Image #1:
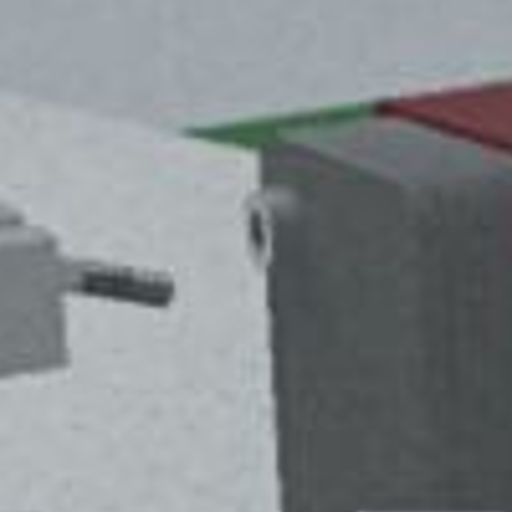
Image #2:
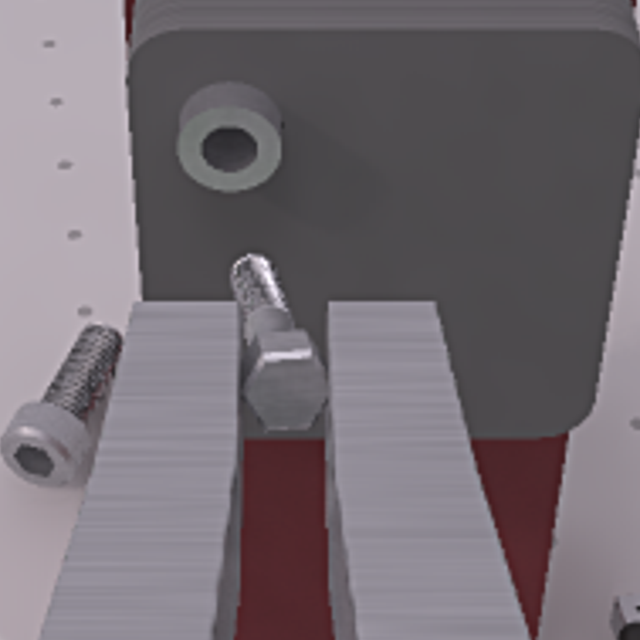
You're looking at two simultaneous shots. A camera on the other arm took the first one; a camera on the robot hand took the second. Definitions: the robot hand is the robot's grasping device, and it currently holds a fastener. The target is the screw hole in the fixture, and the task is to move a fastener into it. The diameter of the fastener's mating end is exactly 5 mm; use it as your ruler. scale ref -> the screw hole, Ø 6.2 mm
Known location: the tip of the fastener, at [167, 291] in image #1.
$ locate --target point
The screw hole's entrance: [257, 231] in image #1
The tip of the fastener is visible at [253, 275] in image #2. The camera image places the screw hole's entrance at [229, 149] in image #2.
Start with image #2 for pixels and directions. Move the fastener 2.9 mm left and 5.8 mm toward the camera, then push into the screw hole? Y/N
No. Swing the fastener's tail end 7° left and 19° away from the camera, pivoting on its tip. Then make that move, and push it straight in.
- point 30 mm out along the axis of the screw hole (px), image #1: [46, 260]
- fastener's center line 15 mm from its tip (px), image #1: [67, 274]
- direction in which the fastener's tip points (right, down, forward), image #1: [0.87, 0.10, 0.47]
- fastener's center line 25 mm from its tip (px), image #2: [283, 377]
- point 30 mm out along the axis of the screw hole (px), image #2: [222, 334]
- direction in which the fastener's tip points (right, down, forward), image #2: [-0.13, -0.40, 0.91]
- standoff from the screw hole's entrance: 14.3 mm
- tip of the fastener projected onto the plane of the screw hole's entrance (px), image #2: [254, 192]
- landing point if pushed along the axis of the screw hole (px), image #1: [266, 277]
